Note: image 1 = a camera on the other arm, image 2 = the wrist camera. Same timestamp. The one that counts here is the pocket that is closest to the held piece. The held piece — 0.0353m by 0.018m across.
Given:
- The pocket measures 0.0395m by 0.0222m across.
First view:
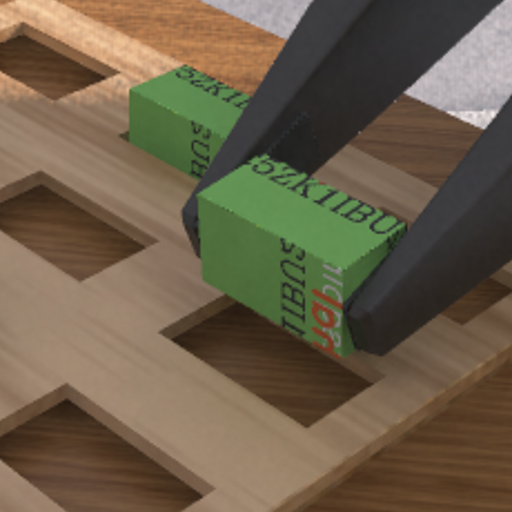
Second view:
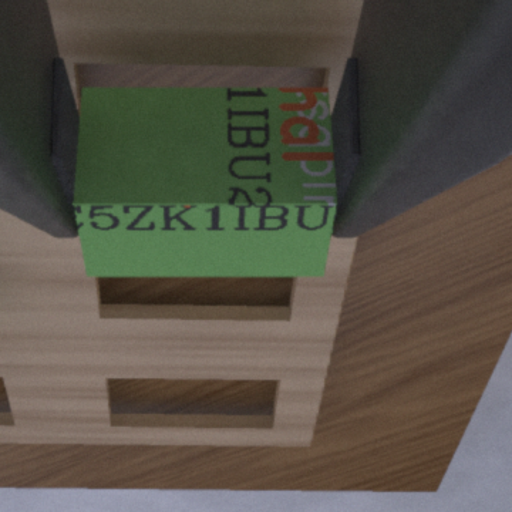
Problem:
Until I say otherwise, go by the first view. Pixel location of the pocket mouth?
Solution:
(270, 353)
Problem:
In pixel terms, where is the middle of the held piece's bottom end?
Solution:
(301, 296)
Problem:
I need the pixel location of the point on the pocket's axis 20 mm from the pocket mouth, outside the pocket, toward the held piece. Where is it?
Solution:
(274, 267)
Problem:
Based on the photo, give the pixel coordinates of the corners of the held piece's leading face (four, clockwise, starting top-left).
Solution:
(202, 281), (264, 238), (403, 312), (341, 361)
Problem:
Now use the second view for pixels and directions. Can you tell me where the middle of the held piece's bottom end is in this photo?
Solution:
(205, 128)
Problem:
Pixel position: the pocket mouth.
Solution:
(200, 118)
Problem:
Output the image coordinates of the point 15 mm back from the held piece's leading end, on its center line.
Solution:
(205, 209)
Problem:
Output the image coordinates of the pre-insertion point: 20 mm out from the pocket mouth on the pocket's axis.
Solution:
(200, 211)
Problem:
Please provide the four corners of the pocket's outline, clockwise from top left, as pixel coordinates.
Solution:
(73, 63), (330, 67), (314, 168), (83, 164)
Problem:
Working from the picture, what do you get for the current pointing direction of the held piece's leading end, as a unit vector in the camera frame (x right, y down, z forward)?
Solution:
[0.00, -0.87, 0.49]
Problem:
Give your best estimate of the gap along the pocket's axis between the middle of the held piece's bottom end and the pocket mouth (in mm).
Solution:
10
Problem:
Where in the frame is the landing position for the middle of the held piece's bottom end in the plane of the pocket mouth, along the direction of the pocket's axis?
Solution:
(205, 83)
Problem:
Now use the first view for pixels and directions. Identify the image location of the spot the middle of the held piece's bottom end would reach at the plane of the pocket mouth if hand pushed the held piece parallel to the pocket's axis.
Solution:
(298, 338)
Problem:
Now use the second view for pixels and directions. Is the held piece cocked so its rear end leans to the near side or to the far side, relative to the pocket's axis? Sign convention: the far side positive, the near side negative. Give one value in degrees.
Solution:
5.0
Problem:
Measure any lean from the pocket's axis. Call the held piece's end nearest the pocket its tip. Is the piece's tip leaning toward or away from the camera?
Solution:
It's leaning toward the camera.
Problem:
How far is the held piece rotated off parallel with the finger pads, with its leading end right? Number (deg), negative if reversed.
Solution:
0.0
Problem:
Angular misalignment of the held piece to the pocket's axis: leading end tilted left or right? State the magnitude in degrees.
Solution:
0.1° right
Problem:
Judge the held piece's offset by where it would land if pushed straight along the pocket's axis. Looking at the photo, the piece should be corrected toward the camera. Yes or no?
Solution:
No
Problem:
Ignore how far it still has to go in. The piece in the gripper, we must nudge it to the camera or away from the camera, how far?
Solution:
Away from the camera, 8 mm.
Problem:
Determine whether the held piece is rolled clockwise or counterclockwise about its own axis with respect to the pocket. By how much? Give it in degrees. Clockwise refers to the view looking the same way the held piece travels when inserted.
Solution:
1.4° counterclockwise
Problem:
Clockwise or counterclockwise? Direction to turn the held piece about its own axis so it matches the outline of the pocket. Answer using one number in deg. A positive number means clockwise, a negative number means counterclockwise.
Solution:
1.4
